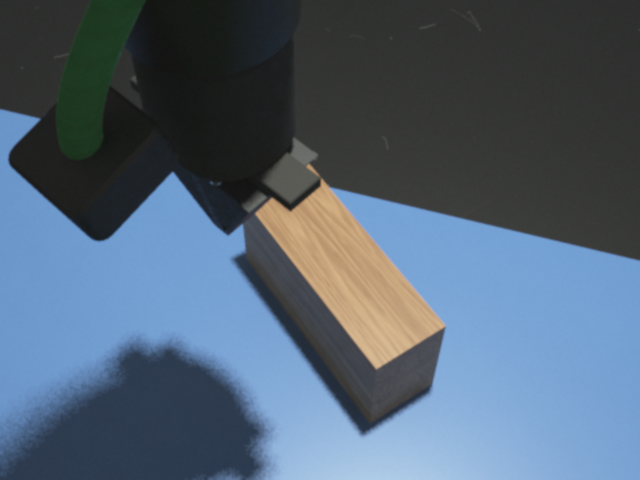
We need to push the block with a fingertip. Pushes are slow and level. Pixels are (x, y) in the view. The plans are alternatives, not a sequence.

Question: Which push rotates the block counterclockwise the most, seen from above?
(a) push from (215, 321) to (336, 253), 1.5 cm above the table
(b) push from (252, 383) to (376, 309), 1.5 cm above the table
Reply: (b)

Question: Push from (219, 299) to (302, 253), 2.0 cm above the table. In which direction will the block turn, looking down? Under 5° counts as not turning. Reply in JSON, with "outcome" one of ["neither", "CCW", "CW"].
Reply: {"outcome": "CW"}

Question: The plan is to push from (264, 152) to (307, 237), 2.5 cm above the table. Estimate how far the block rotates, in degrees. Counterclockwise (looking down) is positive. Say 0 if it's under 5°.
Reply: 0
